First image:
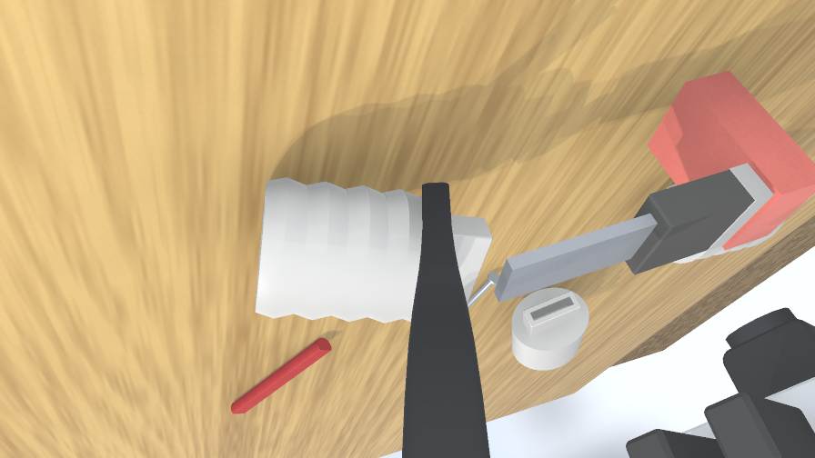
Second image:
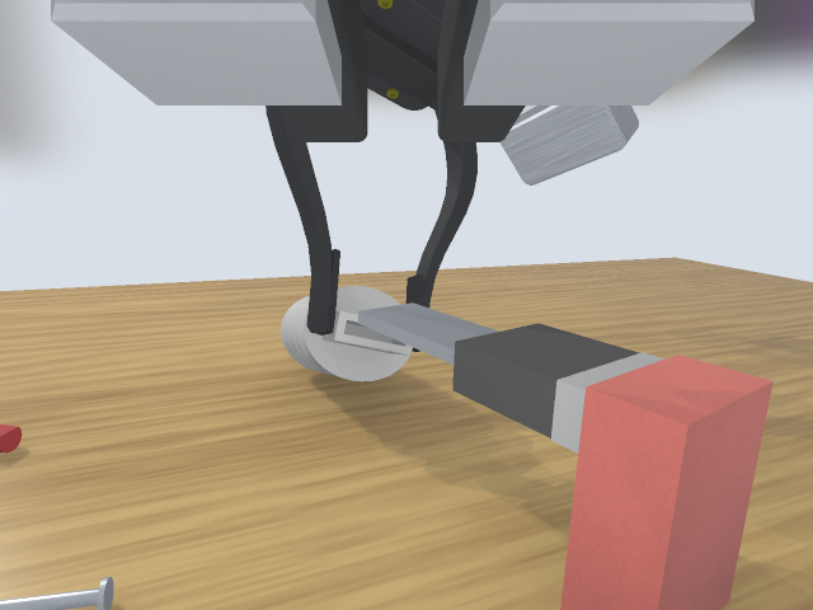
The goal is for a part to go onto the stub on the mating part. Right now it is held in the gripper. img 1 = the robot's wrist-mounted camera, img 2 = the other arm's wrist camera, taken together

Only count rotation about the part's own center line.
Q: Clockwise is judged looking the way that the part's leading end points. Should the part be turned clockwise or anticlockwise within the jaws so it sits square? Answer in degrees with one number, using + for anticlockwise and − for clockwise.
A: -2
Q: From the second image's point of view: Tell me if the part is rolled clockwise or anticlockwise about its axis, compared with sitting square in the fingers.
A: Clockwise
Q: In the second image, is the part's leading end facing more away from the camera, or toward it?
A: Toward
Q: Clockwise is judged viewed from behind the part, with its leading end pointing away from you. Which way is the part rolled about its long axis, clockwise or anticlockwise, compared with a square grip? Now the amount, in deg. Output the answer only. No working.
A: Anticlockwise, 2°
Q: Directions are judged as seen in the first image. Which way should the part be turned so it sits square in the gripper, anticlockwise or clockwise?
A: Clockwise
